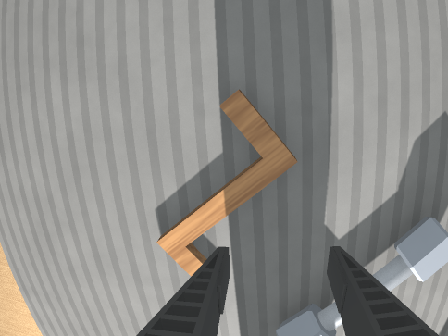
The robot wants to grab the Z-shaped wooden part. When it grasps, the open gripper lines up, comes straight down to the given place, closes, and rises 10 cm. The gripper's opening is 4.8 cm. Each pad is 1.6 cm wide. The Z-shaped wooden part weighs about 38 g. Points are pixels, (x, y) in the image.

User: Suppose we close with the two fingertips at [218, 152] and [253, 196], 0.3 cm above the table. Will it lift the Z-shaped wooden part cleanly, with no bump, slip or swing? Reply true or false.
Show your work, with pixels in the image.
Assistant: Way in: clear.
The fingers overlap it by 0.9 cm from their tips.
Width at the pads: 2.1 cm
Once gripped, the pads press on it head-on.
Weight: about 38 g
Center of mass: [222, 203], 2.5 cm horizontally from the middle of where it's gripped
The pads can hold that.
Answer: true
